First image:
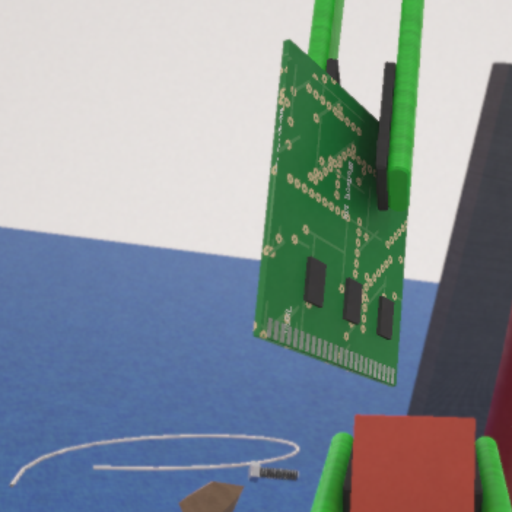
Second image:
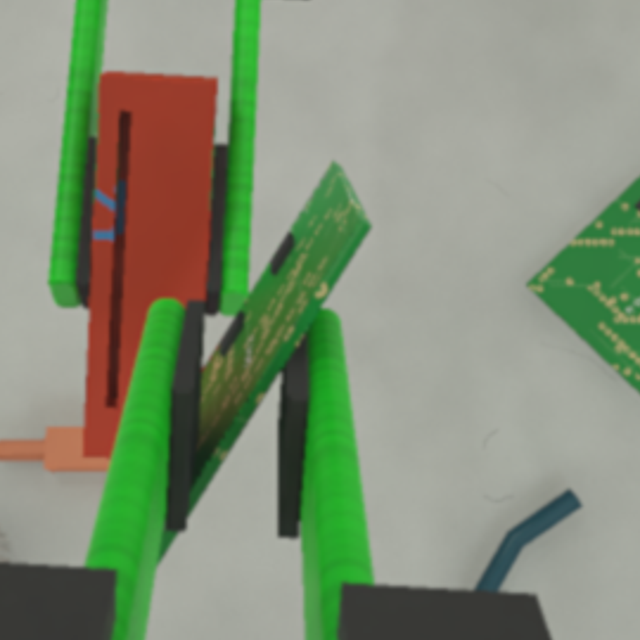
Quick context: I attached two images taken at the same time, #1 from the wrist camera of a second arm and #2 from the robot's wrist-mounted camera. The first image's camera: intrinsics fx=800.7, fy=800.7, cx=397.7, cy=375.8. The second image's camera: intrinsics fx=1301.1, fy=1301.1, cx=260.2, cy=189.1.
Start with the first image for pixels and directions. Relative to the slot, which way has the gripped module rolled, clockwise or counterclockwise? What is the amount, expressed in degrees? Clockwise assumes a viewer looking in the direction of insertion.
Clockwise, 28°

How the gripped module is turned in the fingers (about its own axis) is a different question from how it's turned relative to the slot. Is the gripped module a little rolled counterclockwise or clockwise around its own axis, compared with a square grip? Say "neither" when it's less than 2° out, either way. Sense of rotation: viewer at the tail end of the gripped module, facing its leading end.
Clockwise

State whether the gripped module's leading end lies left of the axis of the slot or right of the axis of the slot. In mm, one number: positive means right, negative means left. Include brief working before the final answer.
Leading end at (333, 365), slot at (440, 437)
Gap along the axis ≈ 14.6 mm
Pushed straight in, it lands at (330, 435)
Its miss has a component of 110.0 px left
Scale that way ≈ 4.95 px/mm
Offset = 110.0 / 4.95 = 22.2 mm
Answer: -22.2

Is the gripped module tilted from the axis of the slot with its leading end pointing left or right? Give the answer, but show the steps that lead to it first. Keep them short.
Leading end at (333, 365)
50 mm back along its center line: (352, 140)
If it were straight, that would be at (344, 140)
The difference has a component of 8.0 px right
At about 4.59 px/mm, that's 8.0 / 4.59 = 1.7 mm
Its tail end leans asin(1.7 / 50) = 2° that way, so its leading end points left
Answer: Left

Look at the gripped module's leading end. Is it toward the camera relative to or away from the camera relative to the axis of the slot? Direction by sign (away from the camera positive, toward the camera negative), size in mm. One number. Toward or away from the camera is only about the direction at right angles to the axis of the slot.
2.6

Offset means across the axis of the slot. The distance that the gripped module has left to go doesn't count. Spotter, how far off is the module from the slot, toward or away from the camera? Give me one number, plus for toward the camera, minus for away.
-2.6 mm
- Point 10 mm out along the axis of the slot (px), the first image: (441, 388)
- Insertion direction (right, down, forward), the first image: [-0.03, 0.98, -0.18]
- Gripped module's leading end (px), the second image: (252, 298)
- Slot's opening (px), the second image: (118, 261)
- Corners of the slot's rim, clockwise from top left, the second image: (119, 111), (131, 112), (117, 407), (105, 406)
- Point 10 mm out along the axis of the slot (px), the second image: (113, 273)
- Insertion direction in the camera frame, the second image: [-0.03, -0.14, 0.99]
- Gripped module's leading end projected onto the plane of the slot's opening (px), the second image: (250, 279)
